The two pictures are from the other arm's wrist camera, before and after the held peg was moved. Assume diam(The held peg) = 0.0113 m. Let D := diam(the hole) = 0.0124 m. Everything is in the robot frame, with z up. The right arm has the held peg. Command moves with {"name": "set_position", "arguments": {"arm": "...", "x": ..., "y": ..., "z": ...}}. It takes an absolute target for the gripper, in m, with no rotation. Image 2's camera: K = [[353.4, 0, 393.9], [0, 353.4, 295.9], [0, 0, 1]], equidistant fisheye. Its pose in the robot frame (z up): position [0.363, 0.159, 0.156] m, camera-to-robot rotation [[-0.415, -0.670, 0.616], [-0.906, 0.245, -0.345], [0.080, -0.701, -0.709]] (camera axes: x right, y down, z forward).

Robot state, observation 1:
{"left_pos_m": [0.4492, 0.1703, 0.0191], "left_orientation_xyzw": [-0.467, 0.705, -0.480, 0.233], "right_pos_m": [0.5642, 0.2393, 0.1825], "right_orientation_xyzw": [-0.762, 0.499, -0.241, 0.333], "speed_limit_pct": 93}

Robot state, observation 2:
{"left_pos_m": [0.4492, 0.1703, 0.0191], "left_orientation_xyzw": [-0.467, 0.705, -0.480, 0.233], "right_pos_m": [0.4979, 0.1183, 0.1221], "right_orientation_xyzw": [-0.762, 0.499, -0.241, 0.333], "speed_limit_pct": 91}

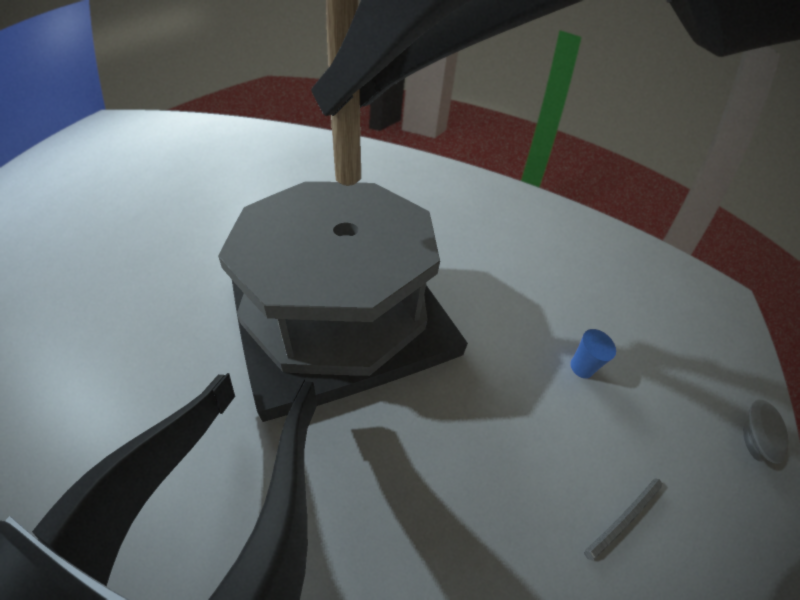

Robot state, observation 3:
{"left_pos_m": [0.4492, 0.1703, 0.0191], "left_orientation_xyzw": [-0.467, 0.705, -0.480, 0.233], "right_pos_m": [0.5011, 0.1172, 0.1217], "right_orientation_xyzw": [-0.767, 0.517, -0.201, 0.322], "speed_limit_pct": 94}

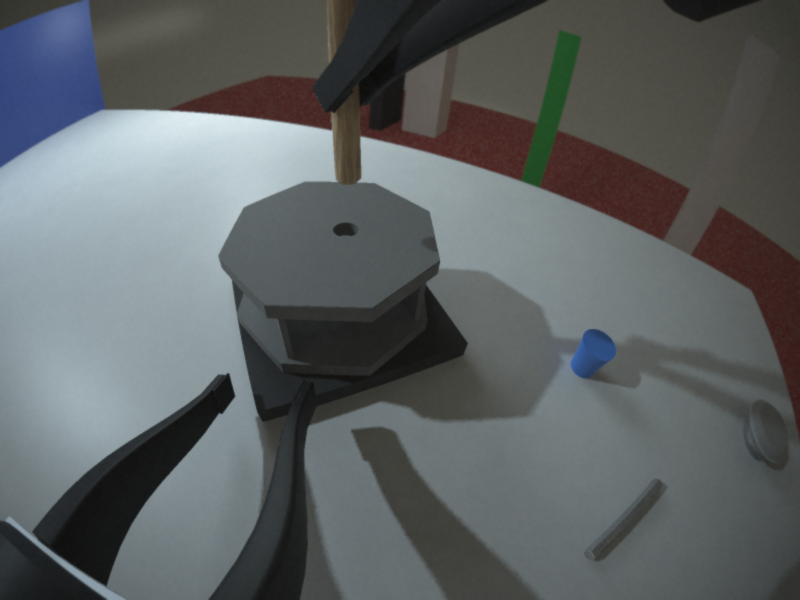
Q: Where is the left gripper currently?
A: [0.4492, 0.1703, 0.0191]
